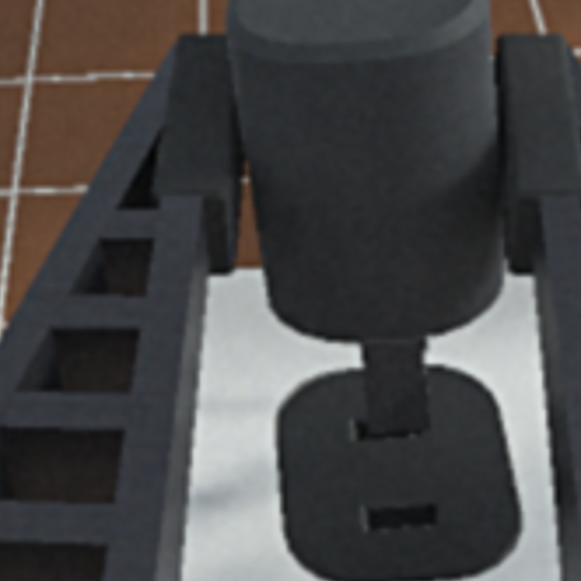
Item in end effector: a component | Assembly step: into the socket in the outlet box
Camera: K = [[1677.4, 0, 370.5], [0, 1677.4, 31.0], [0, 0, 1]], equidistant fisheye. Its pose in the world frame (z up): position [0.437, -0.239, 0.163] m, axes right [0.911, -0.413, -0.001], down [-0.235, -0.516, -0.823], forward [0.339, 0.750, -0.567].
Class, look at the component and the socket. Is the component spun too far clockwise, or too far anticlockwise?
clockwise
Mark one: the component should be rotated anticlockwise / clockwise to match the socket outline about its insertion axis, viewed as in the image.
anticlockwise
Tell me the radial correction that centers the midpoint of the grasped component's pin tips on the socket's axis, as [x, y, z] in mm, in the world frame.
[-2.3, -3.9, 0.0]
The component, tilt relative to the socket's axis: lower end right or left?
right
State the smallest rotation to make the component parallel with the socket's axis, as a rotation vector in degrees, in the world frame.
[7, 2, 0]
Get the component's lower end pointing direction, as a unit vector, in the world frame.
[0.04, -0.13, -0.99]
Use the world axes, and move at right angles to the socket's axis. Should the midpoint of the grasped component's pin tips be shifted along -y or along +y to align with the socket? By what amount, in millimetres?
-y, 4 mm
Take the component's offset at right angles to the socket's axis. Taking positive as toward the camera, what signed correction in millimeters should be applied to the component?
+4 mm
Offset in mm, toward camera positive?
-4 mm
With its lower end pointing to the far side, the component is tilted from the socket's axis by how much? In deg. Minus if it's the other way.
-6
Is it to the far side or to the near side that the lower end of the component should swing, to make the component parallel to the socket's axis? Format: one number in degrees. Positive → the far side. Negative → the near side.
6
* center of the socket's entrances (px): [395, 469]
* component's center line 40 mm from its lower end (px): [366, 64]
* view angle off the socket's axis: 40°
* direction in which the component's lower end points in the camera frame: [0.09, 0.87, 0.48]
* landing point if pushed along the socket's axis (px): [399, 438]
